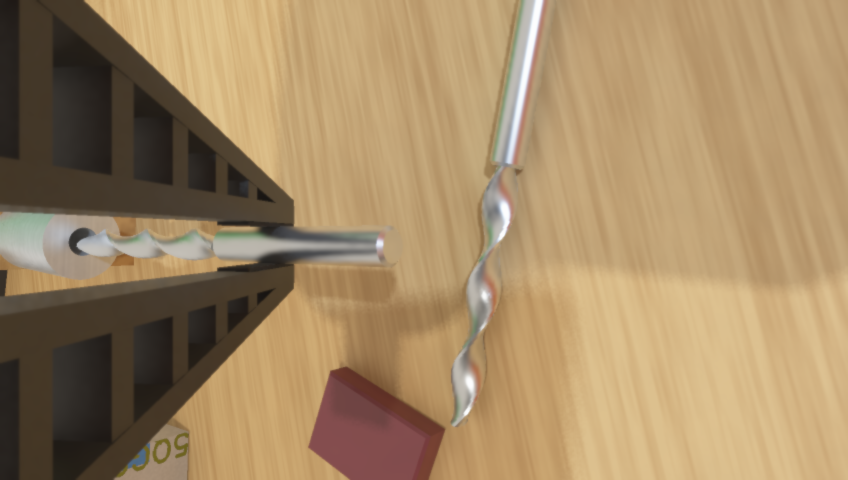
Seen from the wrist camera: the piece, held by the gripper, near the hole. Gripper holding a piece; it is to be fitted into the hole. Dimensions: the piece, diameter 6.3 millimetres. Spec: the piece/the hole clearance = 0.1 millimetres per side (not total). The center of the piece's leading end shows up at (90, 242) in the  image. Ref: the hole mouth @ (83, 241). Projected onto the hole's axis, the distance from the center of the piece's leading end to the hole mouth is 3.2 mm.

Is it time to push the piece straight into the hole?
Not yet. Tilt the piece's tail end 4° toward the bottom of the picture, pivoting on its leading end. Then slide it straight in.

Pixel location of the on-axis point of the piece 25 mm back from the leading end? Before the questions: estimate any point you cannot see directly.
(155, 243)

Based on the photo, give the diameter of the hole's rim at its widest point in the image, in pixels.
29

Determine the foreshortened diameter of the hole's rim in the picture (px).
28

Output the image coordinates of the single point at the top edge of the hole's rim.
(86, 227)

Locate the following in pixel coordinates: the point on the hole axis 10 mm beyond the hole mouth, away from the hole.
(106, 245)

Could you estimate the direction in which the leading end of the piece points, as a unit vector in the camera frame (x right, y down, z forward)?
[-0.83, 0.00, 0.56]

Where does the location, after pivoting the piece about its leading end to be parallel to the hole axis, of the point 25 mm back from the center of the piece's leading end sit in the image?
(154, 252)

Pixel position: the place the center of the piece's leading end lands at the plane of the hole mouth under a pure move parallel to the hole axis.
(83, 241)
